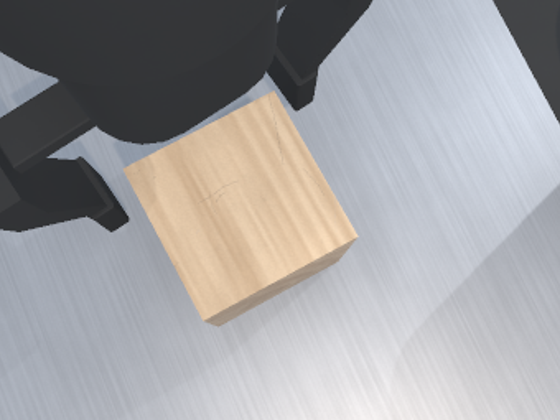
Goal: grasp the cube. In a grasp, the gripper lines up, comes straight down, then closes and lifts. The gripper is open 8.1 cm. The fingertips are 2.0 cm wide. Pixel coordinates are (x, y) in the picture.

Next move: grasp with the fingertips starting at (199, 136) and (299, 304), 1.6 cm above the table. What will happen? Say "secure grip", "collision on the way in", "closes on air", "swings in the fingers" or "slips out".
secure grip
